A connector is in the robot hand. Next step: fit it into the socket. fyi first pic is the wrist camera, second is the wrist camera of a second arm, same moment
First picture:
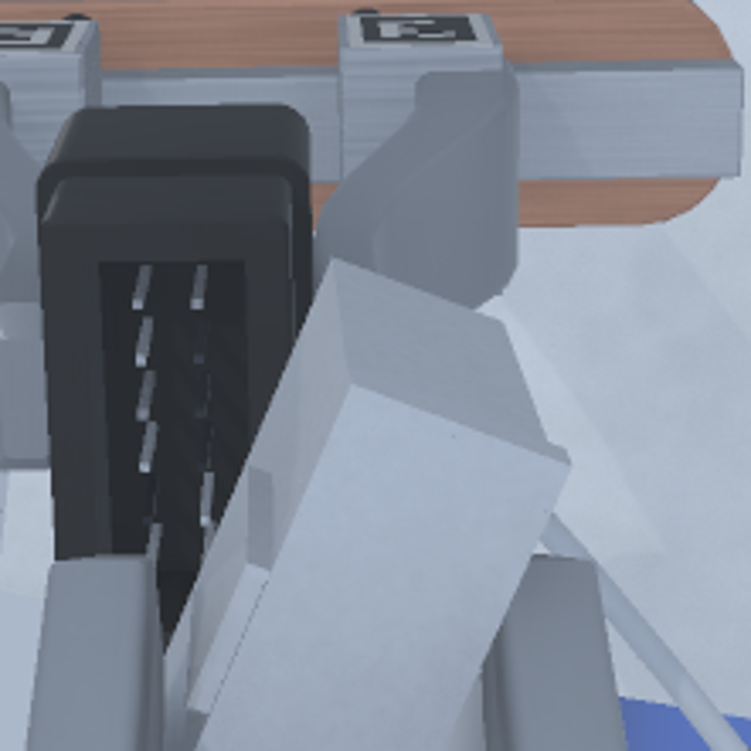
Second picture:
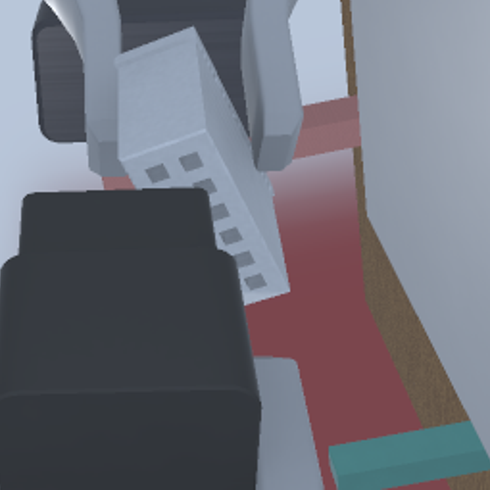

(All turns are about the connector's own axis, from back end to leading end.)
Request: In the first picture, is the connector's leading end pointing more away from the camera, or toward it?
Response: Away
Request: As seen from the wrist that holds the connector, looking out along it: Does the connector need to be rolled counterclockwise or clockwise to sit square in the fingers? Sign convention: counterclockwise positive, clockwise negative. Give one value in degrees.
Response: 22.8
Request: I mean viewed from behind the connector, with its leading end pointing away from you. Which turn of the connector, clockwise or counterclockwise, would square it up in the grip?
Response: Counterclockwise
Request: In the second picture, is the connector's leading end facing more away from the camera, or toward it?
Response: Toward
